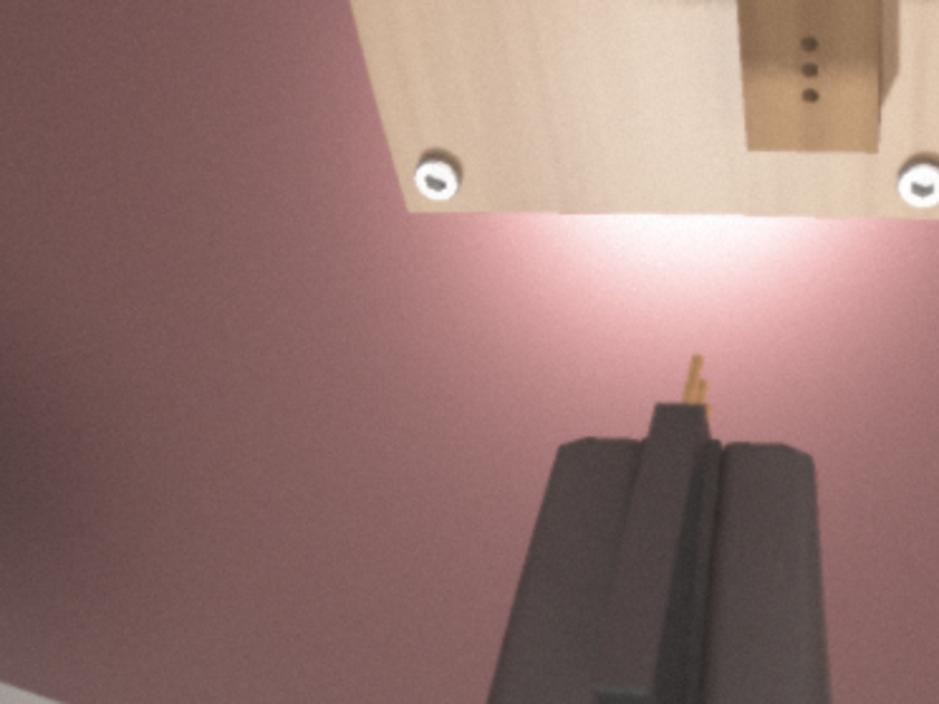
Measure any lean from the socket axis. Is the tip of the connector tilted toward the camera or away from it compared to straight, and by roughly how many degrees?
Away from the camera, 2°

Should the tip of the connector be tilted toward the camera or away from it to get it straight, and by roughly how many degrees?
Toward the camera, 2°

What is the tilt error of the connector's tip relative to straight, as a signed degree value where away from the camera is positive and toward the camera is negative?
+2°

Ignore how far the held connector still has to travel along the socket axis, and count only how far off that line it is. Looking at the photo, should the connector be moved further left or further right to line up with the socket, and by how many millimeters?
Further right, 4 mm

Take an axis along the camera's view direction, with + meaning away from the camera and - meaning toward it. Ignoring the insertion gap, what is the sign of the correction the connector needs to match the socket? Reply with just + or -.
-

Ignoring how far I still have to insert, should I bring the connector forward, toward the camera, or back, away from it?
I should bring it forward.

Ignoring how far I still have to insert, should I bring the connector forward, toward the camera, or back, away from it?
I should bring it forward.
